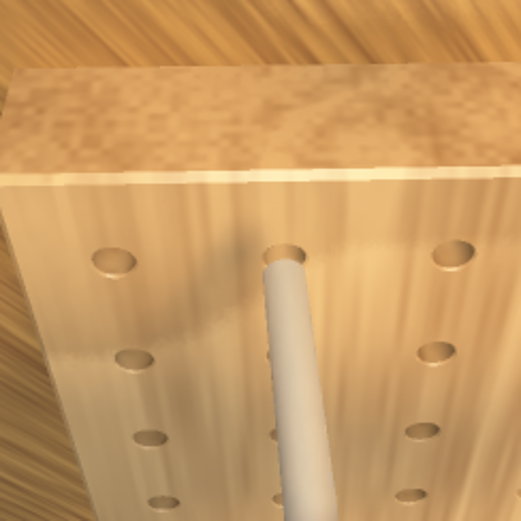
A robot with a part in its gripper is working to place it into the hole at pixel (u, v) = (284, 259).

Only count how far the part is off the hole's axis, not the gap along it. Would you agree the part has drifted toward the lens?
Yes

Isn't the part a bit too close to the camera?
Yes

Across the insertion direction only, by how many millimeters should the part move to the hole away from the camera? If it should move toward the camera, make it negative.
+17.0 mm

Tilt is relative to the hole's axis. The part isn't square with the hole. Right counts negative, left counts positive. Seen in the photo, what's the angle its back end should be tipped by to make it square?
3.8°

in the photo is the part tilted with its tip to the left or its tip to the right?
left

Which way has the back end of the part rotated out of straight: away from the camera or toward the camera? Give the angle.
Toward the camera, 4.8°

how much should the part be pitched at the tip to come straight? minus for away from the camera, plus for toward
+4.8°

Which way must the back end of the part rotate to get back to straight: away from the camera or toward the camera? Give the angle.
Away from the camera, 4.8°
